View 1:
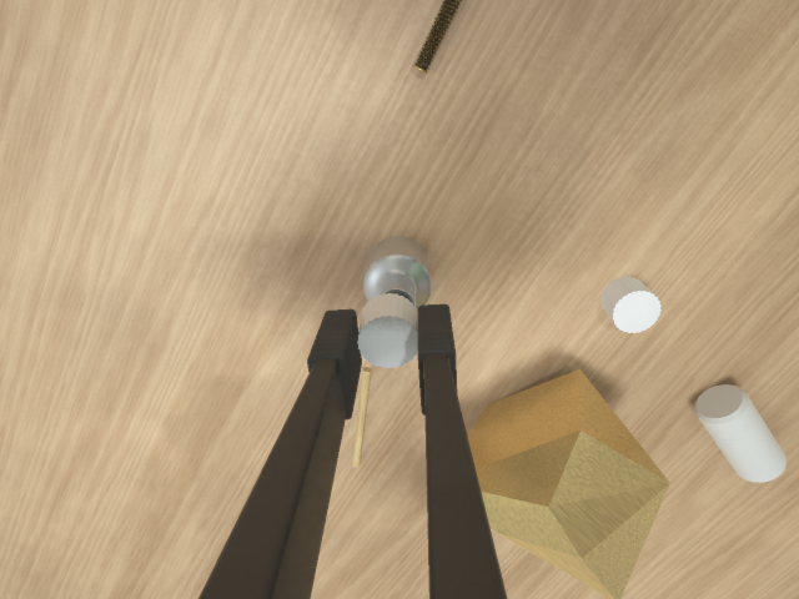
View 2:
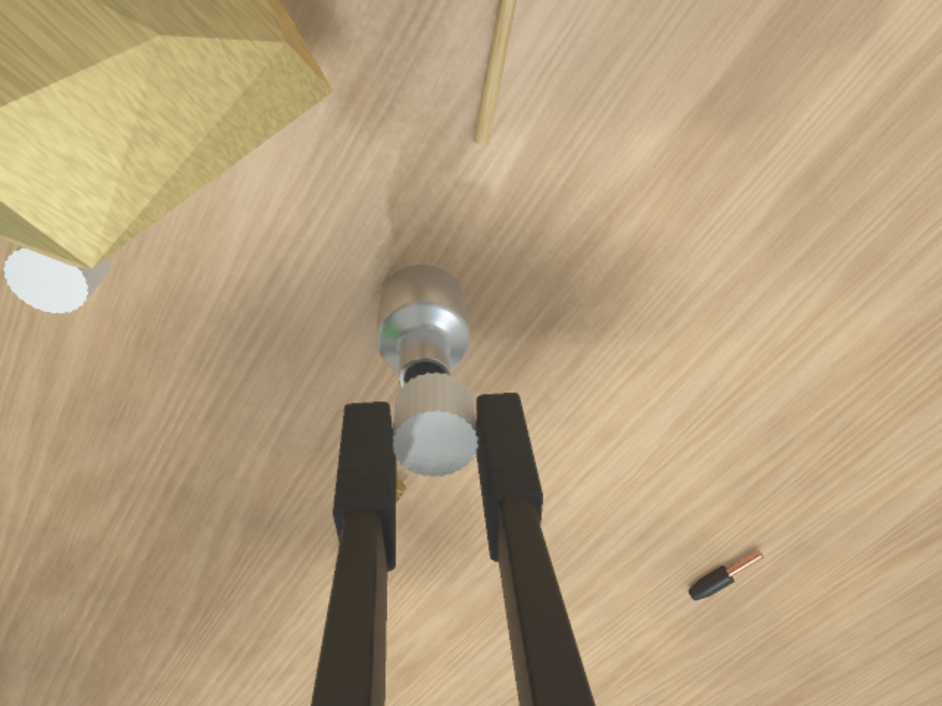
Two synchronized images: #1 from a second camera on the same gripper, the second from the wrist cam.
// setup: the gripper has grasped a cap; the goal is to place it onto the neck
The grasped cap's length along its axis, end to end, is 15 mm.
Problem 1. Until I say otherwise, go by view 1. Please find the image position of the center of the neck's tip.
(396, 306)
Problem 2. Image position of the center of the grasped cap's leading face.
(389, 318)
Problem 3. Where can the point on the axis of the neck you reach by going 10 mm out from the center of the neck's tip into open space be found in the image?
(395, 319)
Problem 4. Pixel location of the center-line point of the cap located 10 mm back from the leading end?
(389, 334)
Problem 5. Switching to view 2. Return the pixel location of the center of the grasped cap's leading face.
(434, 405)
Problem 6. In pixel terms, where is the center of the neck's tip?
(425, 379)
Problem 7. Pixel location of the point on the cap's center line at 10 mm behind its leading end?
(435, 431)
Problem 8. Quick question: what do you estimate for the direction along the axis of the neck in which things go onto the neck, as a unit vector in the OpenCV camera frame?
[-0.10, -0.58, 0.81]
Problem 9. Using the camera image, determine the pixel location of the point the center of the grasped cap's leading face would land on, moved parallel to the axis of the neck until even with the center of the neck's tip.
(433, 380)
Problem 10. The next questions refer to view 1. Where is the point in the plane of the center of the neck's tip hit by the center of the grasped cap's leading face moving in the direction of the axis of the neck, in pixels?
(390, 305)
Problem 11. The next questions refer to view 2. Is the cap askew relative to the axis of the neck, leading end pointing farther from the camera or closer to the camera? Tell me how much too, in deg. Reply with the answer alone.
3° farther
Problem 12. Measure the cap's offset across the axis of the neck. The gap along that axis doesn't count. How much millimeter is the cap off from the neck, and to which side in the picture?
2.1 mm to the right
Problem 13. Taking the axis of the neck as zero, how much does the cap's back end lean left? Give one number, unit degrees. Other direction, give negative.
1
